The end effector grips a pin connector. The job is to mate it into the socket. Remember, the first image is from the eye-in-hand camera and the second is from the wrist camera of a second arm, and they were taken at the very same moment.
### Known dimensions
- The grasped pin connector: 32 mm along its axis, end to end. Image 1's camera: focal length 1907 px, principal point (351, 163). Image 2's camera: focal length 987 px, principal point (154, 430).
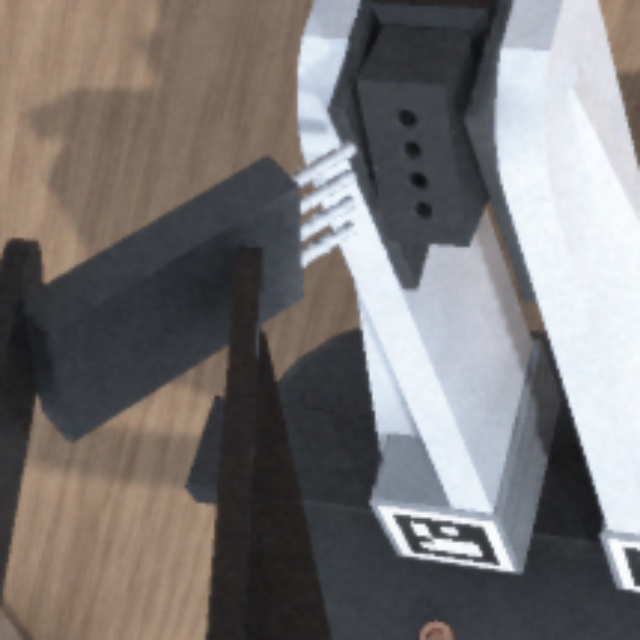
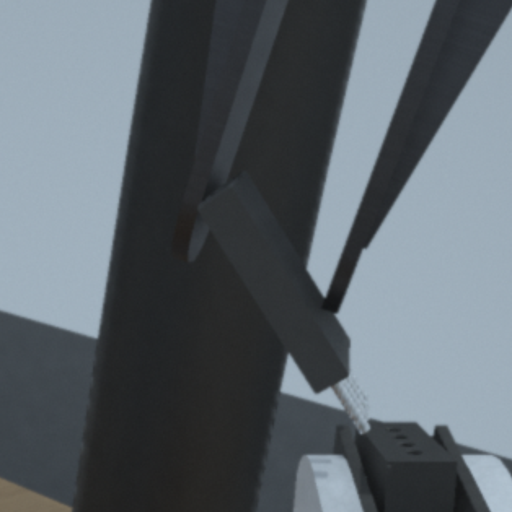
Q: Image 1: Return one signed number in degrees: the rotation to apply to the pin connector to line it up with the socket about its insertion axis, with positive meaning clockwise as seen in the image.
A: -13

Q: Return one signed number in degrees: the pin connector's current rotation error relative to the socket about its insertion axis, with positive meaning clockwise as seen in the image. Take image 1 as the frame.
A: 13

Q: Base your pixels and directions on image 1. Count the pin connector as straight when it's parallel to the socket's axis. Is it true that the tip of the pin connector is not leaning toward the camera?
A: No

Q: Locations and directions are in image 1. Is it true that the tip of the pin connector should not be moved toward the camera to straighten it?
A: Yes

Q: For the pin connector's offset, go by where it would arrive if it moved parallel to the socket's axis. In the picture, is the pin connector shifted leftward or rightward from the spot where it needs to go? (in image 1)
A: It's shifted leftward.

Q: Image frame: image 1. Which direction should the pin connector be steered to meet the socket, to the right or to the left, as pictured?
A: It should be steered to the right.

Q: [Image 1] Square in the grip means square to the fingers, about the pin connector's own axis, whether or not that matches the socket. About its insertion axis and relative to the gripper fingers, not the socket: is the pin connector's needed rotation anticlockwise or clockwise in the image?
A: clockwise

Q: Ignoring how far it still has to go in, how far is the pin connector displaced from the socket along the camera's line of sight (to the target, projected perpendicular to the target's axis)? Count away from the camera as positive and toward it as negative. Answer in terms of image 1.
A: +2.6 mm

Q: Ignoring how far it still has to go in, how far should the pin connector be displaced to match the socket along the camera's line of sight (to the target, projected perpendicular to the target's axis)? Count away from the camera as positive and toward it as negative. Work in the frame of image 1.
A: -2.6 mm

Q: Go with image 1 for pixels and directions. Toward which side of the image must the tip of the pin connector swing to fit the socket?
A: Left

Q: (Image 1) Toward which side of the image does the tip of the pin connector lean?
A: Right
